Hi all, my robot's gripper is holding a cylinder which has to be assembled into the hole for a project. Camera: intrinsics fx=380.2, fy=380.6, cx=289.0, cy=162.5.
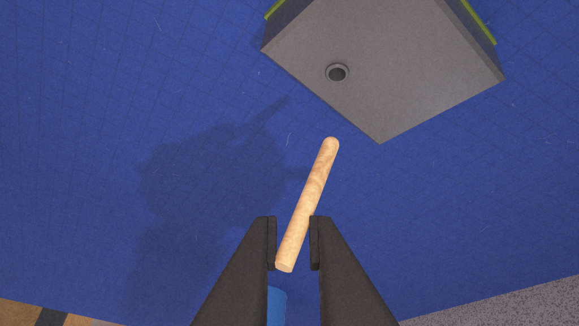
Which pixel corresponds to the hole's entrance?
(337, 74)
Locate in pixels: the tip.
(333, 138)
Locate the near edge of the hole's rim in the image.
(337, 67)
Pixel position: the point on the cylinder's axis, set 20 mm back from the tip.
(314, 184)
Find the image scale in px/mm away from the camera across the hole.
2.1
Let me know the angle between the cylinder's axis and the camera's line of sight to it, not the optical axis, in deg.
51
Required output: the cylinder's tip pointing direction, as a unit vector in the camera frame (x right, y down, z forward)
[0.35, -0.76, 0.55]
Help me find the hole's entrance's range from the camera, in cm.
15.1 cm
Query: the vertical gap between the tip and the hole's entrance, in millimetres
29
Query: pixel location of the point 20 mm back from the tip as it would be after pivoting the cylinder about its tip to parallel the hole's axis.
(331, 187)
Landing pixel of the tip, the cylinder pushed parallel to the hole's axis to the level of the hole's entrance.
(335, 82)
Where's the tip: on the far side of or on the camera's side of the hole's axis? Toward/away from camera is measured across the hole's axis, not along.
far side
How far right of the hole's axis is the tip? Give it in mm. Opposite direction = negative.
0
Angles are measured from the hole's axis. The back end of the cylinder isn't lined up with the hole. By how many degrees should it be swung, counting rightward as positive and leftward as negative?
+15°
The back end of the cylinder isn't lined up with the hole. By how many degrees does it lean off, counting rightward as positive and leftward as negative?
-15°
